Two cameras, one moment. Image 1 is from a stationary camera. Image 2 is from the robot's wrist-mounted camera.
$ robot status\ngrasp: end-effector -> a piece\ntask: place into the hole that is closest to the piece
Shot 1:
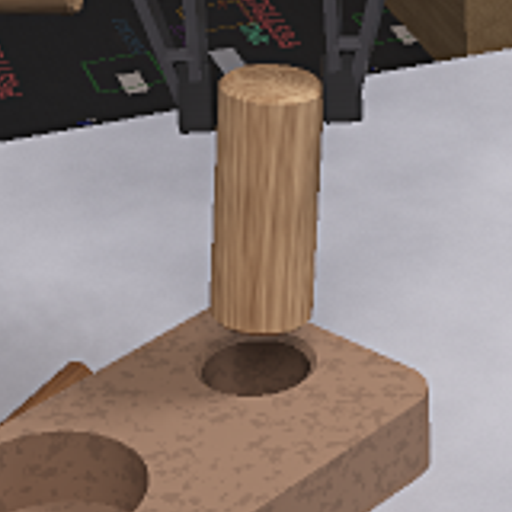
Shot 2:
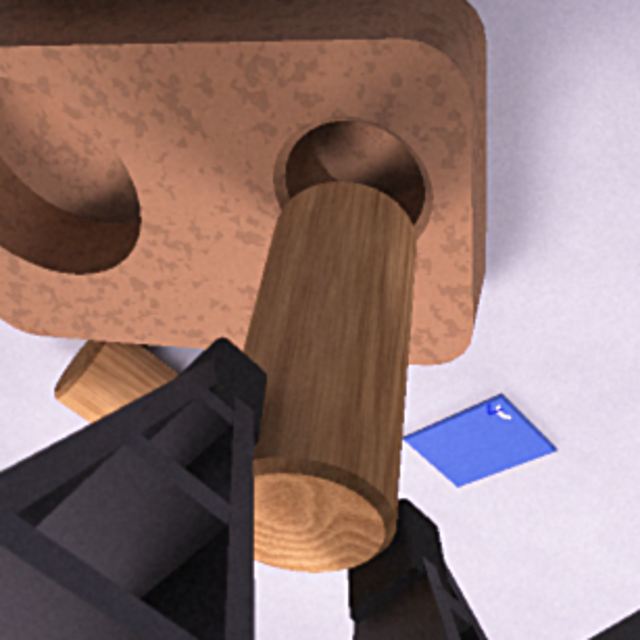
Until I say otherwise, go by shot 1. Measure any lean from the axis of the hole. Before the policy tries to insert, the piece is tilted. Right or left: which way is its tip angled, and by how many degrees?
Left, 6 degrees
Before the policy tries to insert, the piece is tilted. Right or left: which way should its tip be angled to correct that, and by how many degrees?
Right, 6 degrees
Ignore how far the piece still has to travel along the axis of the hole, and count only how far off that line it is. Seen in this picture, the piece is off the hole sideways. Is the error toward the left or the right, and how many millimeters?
Toward the right, 2 mm
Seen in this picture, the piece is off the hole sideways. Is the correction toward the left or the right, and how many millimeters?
Toward the left, 2 mm
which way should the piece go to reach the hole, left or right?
left
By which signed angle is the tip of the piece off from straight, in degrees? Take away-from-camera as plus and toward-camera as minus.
-5°
